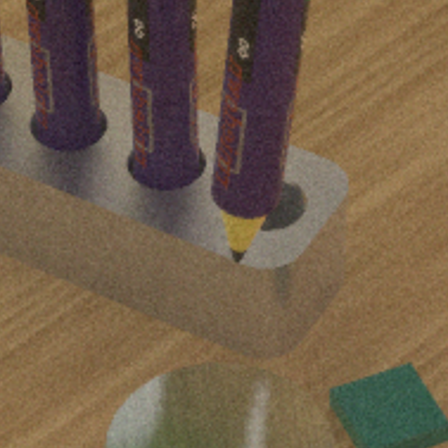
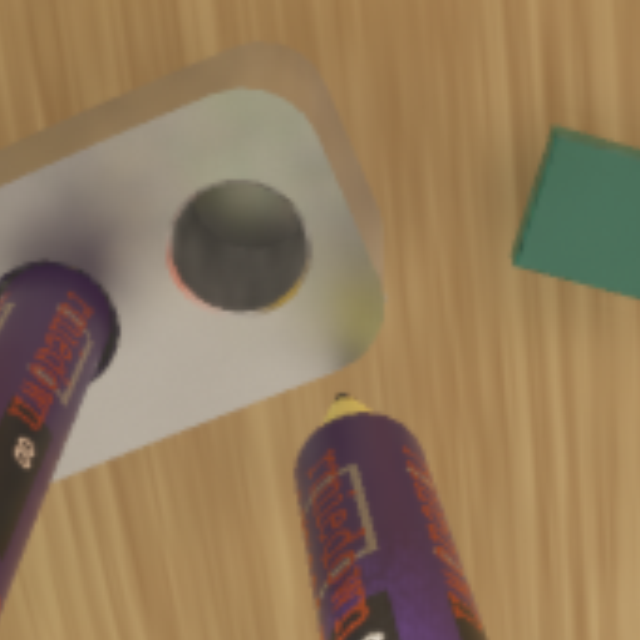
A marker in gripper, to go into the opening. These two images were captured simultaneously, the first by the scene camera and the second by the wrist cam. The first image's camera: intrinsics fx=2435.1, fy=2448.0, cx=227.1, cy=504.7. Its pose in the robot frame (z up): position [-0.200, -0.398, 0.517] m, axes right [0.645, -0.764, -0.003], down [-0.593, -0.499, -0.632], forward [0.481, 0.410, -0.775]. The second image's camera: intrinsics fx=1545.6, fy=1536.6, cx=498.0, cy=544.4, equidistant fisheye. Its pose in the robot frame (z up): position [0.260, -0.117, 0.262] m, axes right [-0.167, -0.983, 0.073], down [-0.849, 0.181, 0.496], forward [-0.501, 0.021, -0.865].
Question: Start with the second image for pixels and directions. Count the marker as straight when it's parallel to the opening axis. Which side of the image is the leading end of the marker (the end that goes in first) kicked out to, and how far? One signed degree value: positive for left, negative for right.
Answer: 6°
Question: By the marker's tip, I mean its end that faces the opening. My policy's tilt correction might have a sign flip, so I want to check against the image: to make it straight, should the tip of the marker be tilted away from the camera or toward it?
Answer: The tip should be tilted toward the camera.
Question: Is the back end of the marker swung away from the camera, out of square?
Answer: No
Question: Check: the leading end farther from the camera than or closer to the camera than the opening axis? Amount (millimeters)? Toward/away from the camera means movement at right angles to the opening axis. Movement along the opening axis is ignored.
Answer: Farther, 21 mm
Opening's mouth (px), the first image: (267, 202)
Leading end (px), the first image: (237, 260)
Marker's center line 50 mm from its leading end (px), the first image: (253, 133)
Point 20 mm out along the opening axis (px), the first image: (267, 149)
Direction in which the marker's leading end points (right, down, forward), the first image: [-0.08, 0.57, 0.82]
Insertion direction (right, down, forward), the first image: [0.00, 0.63, 0.77]
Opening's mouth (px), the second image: (238, 250)
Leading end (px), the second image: (342, 397)
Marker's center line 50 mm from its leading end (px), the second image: (379, 548)
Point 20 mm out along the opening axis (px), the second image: (226, 295)
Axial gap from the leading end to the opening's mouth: 4 mm
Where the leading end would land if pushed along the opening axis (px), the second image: (342, 387)
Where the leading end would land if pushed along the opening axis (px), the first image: (237, 270)
